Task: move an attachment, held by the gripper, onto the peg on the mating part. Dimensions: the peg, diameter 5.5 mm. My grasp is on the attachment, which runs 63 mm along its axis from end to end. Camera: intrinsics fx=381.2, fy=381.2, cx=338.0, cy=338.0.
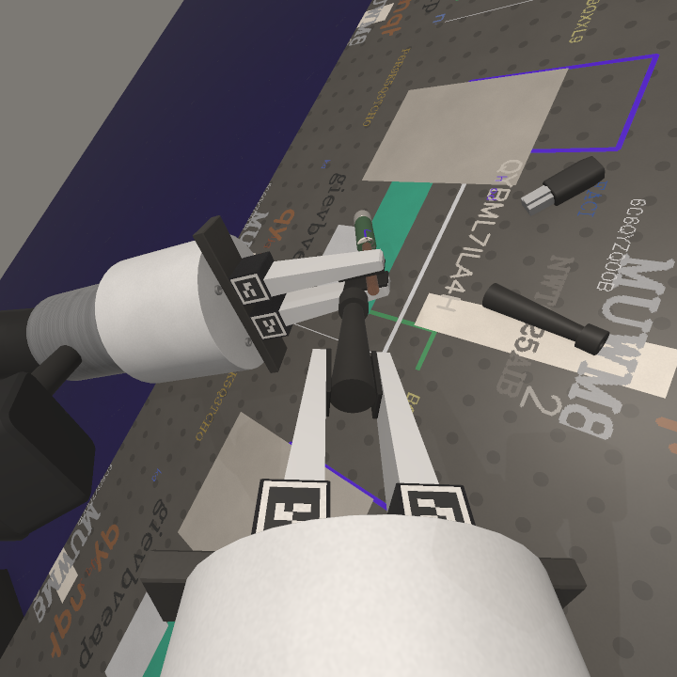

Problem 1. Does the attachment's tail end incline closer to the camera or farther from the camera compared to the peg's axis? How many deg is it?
0 deg

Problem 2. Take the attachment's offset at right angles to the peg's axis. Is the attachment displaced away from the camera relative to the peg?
Yes

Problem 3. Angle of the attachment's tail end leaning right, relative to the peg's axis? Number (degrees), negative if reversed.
-2

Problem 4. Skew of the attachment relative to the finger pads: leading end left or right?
Right

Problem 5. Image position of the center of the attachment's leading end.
(353, 299)

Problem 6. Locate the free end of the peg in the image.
(373, 290)

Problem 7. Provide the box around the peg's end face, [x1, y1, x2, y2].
[367, 285, 379, 295]

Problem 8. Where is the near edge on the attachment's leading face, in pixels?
(351, 286)

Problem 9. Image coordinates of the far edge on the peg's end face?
(373, 295)

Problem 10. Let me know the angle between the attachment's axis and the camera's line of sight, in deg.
31 deg

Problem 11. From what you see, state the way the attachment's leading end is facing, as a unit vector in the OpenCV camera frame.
[0.04, -0.59, 0.80]

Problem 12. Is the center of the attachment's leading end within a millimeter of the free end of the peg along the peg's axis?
Yes

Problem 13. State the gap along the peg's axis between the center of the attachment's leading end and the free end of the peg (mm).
0.4 mm

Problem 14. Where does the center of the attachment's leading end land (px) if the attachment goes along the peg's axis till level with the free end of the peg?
(353, 299)
